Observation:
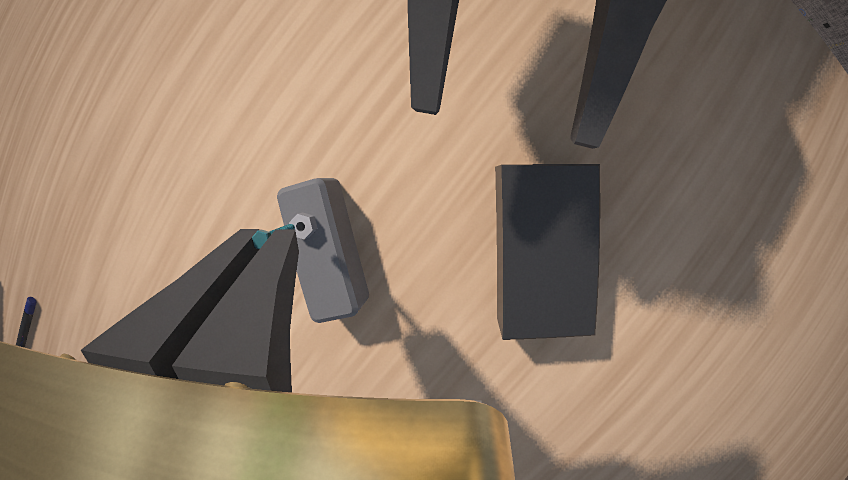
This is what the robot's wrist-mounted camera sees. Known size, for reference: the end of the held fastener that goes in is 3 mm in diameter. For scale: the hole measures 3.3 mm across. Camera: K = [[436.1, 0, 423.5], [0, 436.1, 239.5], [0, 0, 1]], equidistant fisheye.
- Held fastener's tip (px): (290, 228)
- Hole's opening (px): (300, 226)
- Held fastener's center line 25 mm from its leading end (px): (261, 240)
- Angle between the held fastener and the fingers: 23.1 degrees
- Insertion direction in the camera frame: [0.08, -0.14, 0.99]
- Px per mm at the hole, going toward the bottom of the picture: 3.0
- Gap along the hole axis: 9.7 mm
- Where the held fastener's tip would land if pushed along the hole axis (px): (301, 225)
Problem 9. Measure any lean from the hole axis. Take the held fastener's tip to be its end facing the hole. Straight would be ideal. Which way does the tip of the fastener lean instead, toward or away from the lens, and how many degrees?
Away from the lens, 3.5°
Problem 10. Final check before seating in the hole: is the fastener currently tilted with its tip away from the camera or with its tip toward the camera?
It is tilted with its tip 3.5° away from the camera.
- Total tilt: 3.8 degrees
